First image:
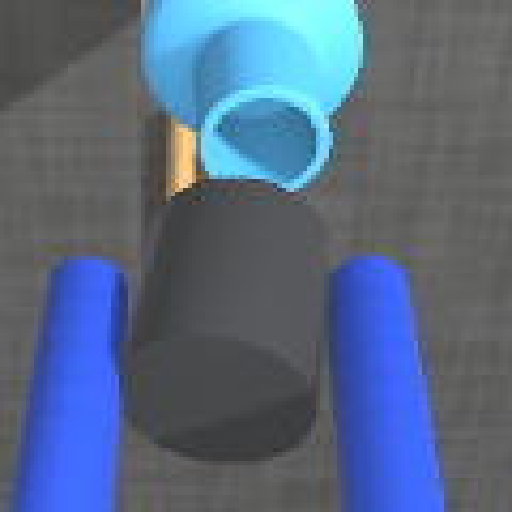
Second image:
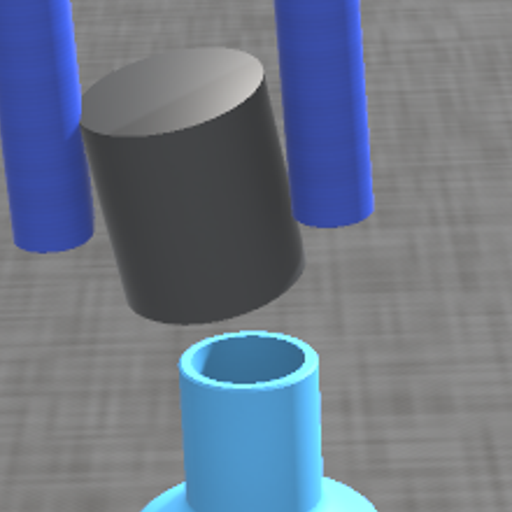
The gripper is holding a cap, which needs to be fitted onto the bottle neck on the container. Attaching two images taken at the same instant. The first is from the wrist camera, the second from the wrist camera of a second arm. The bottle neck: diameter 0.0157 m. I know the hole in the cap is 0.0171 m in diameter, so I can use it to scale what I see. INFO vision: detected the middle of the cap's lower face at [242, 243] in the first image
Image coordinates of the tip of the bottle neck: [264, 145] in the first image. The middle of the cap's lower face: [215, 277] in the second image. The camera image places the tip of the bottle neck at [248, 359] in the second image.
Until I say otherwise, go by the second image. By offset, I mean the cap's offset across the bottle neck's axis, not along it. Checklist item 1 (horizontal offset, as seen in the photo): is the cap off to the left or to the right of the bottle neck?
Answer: Left
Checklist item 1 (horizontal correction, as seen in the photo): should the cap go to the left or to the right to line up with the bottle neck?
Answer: Right
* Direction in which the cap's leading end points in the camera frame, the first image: [0.16, -0.65, 0.74]
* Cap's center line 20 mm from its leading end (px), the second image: [174, 114]
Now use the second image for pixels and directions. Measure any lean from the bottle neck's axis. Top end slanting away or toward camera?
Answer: toward
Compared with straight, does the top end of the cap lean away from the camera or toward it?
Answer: toward
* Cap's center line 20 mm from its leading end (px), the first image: [218, 381]
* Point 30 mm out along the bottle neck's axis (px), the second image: [236, 107]
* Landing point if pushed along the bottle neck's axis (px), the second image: [220, 379]
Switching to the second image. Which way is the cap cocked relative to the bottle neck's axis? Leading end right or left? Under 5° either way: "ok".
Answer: Right
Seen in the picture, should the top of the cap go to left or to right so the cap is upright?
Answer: right
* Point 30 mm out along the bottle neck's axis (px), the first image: [285, 316]
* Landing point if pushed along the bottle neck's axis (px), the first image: [237, 179]
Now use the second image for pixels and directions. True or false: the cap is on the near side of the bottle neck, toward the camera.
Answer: True
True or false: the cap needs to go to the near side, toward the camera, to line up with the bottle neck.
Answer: False
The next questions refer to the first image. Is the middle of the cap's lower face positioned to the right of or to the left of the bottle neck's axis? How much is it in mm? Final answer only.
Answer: Left, 4 mm
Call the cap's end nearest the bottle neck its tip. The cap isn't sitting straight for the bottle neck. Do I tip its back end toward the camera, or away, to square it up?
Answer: Toward
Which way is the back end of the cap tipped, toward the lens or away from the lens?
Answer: Away from the lens
